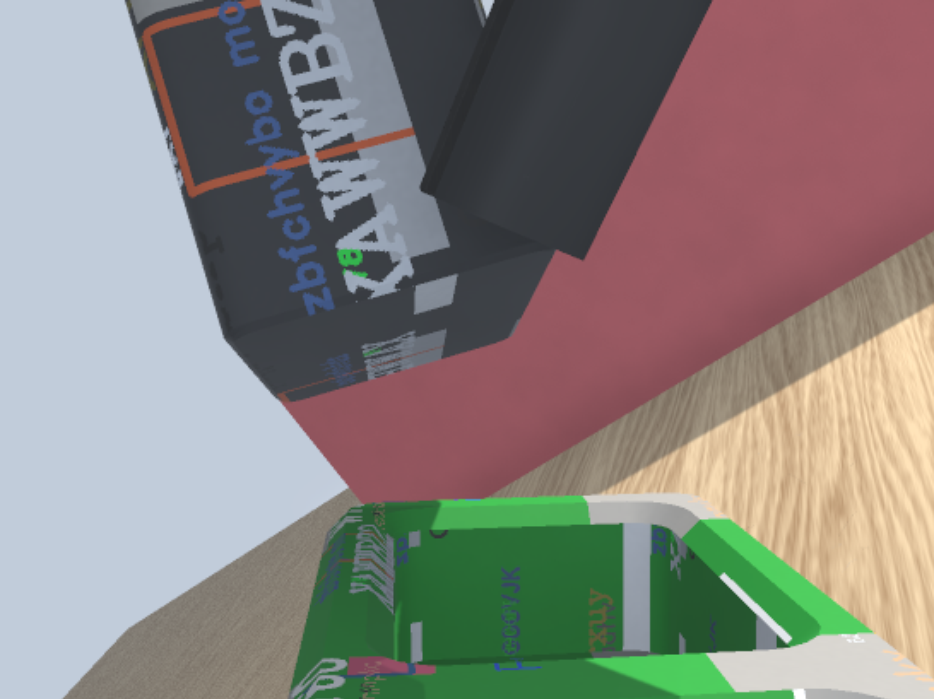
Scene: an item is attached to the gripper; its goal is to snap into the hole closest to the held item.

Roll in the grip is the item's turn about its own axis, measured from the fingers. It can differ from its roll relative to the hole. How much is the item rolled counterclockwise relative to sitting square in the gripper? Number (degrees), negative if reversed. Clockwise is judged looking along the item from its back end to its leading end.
-20.9

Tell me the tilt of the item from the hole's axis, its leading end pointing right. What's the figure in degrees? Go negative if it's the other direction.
16.4

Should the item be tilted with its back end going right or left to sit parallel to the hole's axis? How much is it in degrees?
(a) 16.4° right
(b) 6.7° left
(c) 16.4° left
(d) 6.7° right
a

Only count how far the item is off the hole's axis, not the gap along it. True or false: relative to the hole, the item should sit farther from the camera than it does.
False

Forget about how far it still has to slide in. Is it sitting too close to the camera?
No

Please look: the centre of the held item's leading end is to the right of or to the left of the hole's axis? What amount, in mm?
14.6 mm left

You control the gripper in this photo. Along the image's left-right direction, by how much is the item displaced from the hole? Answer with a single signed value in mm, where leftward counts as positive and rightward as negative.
+14.6 mm

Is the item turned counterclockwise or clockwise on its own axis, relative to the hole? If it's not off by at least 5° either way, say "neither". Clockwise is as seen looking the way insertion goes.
neither

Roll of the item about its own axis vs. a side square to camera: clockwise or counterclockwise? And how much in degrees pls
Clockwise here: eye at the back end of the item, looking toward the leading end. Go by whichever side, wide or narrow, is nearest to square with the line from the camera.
2.8° counterclockwise

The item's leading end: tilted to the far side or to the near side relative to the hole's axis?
near side

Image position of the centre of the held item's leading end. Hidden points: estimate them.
[398, 338]

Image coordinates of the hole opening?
[559, 563]

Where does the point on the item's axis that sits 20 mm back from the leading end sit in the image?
[338, 144]

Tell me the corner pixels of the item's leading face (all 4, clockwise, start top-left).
[229, 338], [558, 245], [510, 338], [285, 404]

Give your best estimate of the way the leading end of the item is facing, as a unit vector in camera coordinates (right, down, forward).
[0.30, 0.95, -0.09]

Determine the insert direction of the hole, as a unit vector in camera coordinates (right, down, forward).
[0.01, 0.99, 0.14]

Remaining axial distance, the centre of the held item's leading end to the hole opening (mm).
19.4 mm

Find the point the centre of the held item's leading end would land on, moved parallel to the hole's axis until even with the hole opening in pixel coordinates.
[403, 536]
